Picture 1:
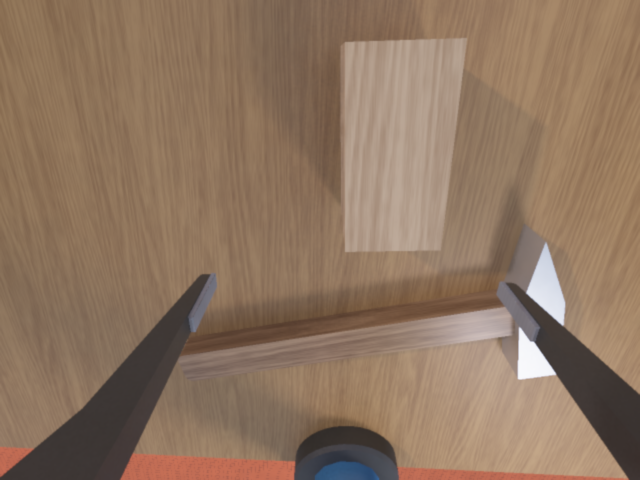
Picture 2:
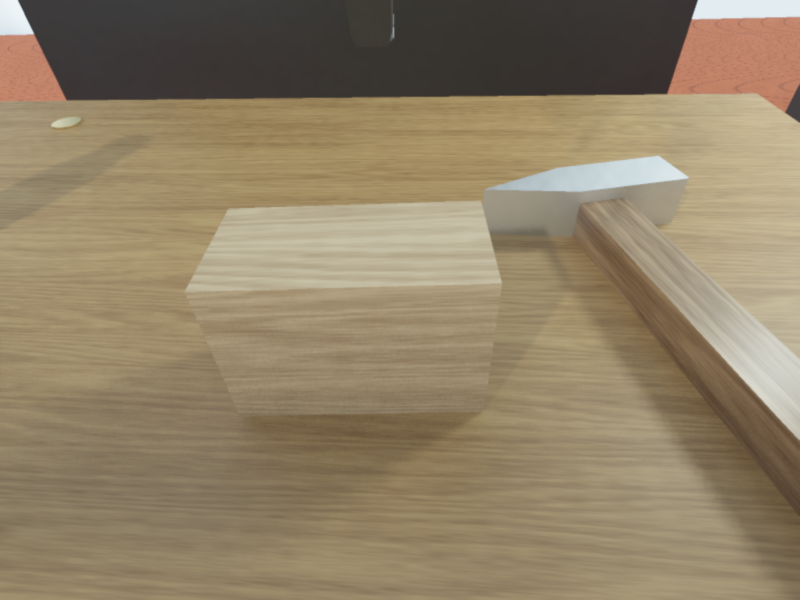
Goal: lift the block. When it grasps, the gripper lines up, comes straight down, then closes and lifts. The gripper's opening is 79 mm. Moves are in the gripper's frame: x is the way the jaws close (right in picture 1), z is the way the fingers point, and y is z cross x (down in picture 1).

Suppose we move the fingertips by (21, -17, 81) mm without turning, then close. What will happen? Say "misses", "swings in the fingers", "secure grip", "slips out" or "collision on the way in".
secure grip

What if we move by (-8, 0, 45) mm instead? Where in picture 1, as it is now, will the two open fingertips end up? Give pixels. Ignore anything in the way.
(226, 218) and (429, 223)

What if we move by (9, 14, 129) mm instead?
(289, 187) and (420, 191)

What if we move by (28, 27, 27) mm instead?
(316, 303) and (527, 309)

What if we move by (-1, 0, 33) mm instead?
(237, 231) and (457, 237)
